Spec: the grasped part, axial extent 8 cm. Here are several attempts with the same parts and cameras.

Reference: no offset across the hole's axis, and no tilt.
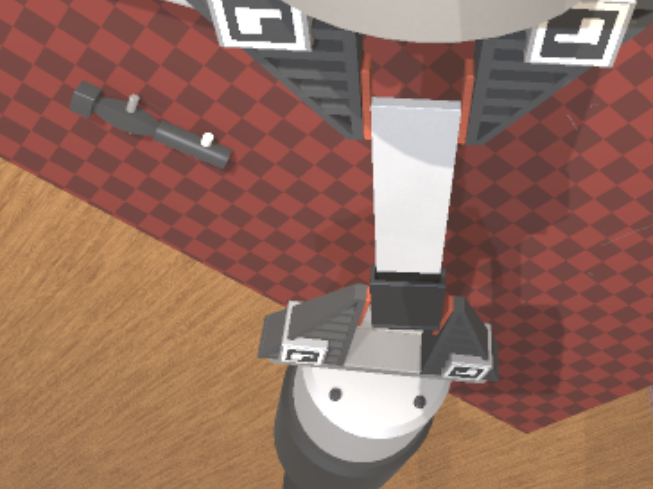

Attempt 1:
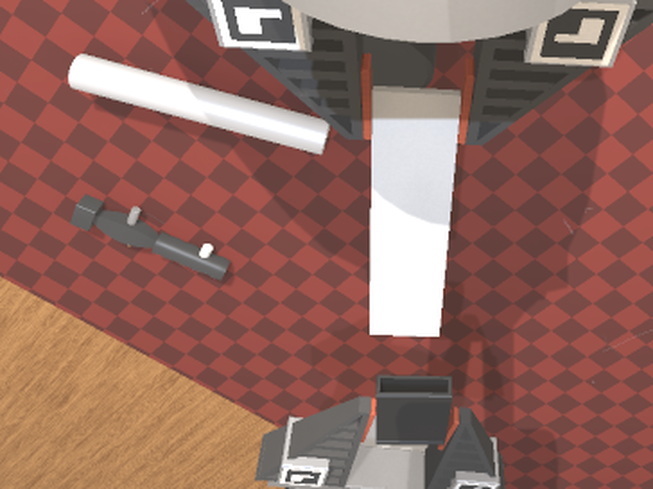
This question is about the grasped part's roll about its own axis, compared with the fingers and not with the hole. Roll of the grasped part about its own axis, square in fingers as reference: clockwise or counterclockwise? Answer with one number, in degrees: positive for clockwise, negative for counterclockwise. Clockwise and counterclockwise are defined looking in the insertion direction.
0.0
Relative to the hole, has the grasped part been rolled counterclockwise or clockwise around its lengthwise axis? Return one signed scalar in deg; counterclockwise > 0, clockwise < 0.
-0.9
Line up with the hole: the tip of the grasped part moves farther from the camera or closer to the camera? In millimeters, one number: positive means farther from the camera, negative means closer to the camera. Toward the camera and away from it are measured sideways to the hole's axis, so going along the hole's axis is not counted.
-1.1
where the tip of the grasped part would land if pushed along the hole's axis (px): [402, 381]
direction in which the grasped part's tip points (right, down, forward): [-0.07, 0.85, 0.52]
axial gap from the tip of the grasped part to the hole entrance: 29.4 mm

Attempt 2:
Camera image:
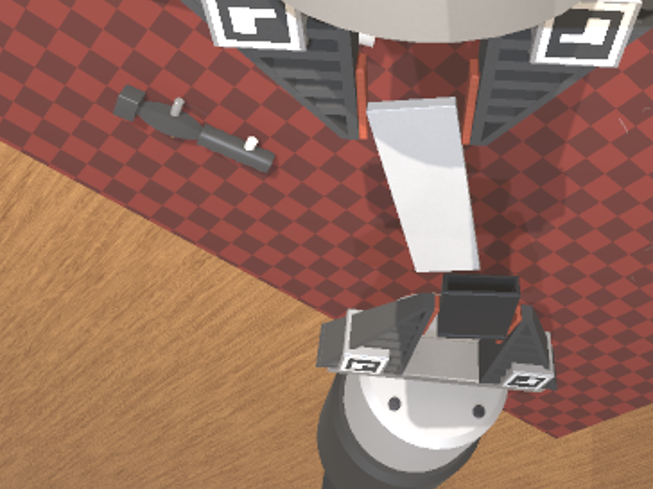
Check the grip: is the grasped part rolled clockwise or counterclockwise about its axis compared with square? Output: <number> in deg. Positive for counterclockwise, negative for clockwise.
0.0
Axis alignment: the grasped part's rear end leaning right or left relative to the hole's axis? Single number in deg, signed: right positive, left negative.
-9.7
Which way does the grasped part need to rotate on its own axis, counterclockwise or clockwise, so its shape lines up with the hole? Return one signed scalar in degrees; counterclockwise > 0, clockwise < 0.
0.0
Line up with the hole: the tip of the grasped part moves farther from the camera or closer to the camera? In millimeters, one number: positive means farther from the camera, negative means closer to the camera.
-2.5
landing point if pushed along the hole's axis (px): [447, 269]
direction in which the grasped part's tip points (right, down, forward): [0.11, 0.61, 0.78]
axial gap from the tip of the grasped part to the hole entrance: 1.9 mm

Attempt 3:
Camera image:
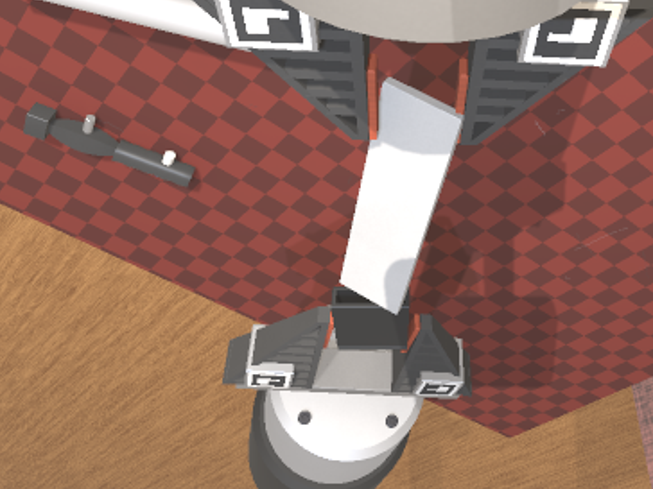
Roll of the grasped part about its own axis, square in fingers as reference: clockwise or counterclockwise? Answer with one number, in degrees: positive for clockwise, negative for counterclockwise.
25.6
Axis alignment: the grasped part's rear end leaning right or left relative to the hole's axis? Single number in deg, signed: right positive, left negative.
10.5
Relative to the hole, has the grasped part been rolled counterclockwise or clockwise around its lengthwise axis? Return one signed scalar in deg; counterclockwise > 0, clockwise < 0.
-28.8
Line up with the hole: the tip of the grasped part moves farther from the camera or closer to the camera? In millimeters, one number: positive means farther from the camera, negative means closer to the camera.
2.8
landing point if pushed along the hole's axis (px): [370, 304]
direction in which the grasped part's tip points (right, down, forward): [-0.23, 0.72, 0.66]
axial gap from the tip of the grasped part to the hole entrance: 6.7 mm

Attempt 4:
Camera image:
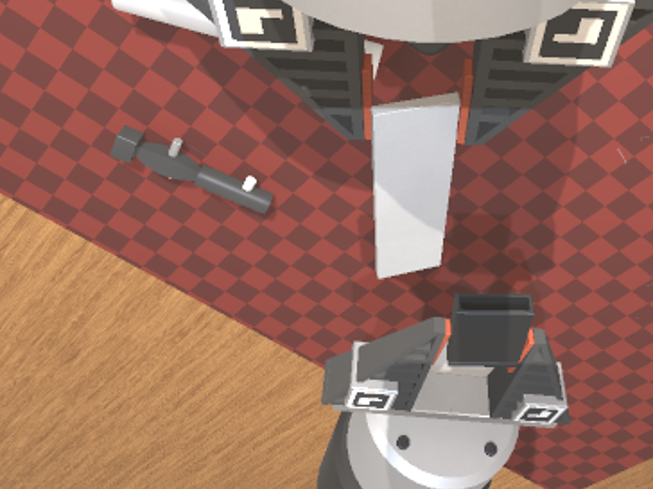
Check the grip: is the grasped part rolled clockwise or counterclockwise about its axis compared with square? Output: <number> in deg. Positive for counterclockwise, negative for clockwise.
16.1
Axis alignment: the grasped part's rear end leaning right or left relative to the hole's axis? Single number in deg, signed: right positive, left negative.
0.5
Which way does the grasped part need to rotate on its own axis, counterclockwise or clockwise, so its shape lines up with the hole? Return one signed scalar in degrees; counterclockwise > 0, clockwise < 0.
-14.6
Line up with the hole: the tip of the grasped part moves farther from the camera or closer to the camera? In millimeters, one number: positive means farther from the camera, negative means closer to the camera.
-6.6
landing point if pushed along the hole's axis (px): [408, 271]
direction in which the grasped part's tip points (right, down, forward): [-0.06, 0.62, 0.78]
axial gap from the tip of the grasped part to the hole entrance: 1.9 mm

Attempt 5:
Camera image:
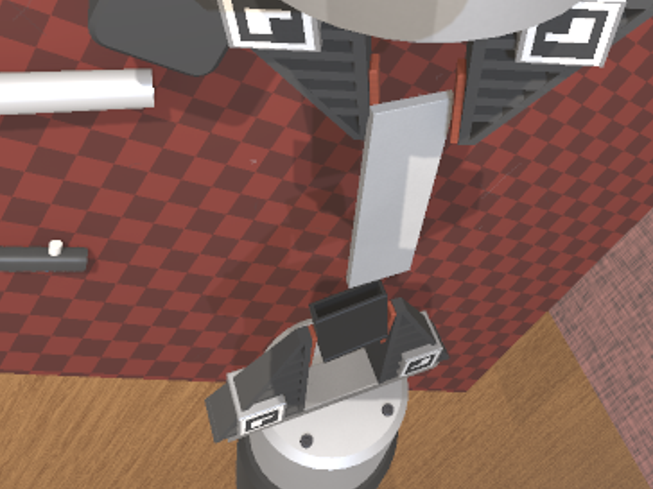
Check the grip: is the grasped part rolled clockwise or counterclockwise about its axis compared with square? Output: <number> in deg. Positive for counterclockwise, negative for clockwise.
24.4
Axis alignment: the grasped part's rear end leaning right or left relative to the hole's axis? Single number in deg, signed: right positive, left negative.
6.7
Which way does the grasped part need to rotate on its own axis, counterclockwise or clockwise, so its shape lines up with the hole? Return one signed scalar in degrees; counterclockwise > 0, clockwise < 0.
1.0
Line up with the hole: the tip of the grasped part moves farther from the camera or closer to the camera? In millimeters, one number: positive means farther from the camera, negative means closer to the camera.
-2.0
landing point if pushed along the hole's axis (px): [378, 290]
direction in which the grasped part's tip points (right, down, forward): [-0.17, 0.65, 0.74]
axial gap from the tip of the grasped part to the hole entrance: 11.0 mm

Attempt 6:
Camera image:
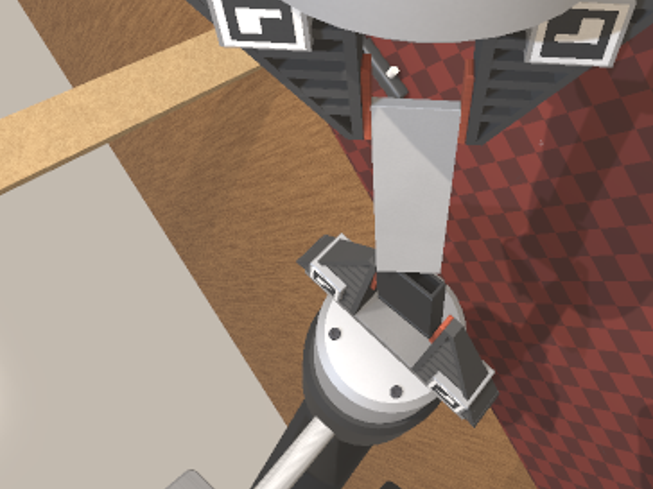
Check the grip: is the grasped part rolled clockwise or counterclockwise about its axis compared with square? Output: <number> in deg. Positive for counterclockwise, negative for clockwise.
0.0
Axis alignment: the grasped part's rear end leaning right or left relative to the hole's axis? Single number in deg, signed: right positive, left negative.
1.2
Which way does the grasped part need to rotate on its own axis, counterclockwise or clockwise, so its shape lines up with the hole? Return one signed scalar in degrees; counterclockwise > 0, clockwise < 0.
-38.2
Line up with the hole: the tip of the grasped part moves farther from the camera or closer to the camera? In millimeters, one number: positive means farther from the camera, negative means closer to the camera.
0.5
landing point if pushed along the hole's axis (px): [408, 269]
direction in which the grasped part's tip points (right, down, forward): [-0.06, 0.62, 0.78]
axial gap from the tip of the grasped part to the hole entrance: 1.0 mm

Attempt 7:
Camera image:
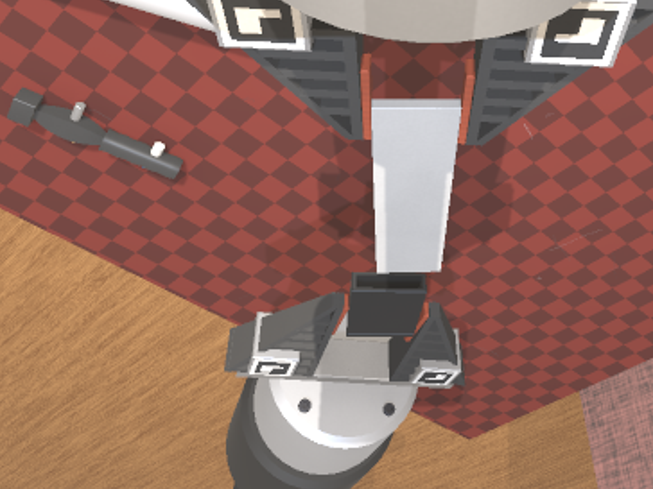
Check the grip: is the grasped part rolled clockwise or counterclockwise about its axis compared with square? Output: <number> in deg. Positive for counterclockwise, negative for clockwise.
3.8
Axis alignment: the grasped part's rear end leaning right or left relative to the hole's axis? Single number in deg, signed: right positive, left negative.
-5.1
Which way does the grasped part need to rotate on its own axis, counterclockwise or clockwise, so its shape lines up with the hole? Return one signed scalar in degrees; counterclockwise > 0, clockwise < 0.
0.5
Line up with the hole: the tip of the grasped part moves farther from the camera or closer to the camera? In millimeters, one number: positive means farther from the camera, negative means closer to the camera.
-1.2
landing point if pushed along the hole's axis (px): [405, 281]
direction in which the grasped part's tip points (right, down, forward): [-0.06, 0.62, 0.78]
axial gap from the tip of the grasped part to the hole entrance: 9.1 mm
